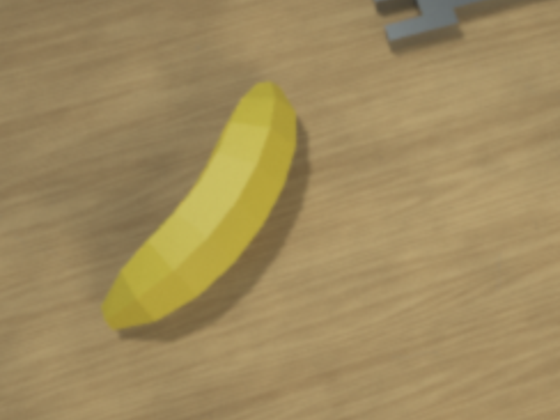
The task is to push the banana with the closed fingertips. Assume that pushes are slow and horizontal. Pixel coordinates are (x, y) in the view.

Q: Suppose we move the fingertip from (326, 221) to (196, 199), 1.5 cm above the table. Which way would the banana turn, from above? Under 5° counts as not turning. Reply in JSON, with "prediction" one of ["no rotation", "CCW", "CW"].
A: {"prediction": "no rotation"}
